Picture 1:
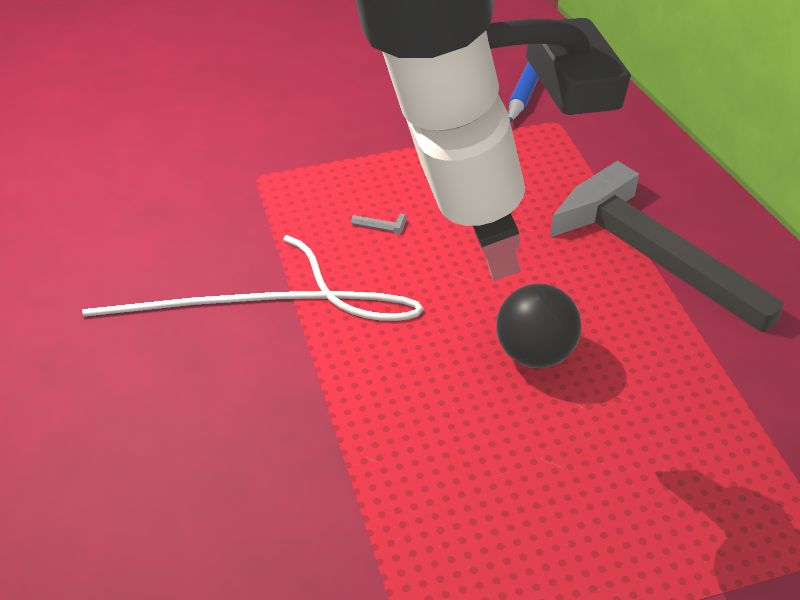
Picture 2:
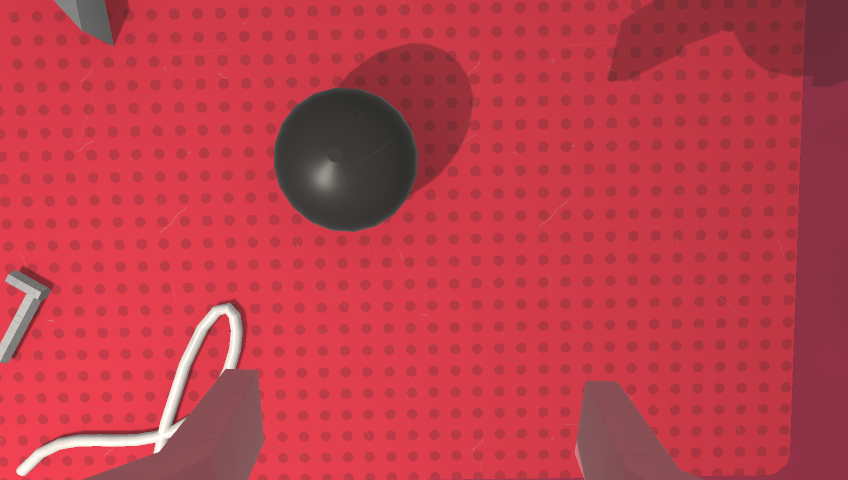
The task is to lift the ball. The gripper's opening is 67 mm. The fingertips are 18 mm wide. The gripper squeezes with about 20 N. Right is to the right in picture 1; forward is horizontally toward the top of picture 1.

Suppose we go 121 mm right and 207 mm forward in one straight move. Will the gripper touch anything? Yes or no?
No
